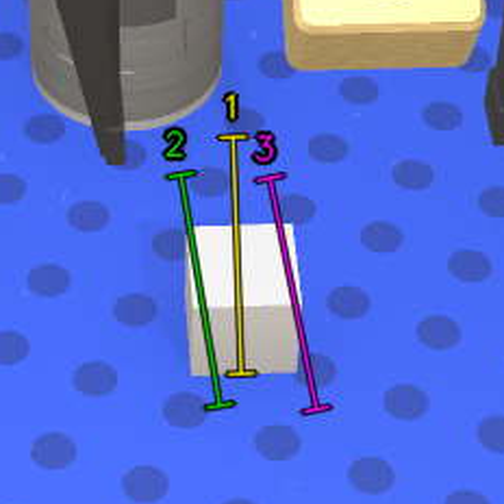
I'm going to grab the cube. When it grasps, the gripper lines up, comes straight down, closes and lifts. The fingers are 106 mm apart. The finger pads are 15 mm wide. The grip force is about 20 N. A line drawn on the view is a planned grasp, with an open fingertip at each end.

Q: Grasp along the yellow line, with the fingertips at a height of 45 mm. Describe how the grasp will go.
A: The fingers miss it, and close on air.
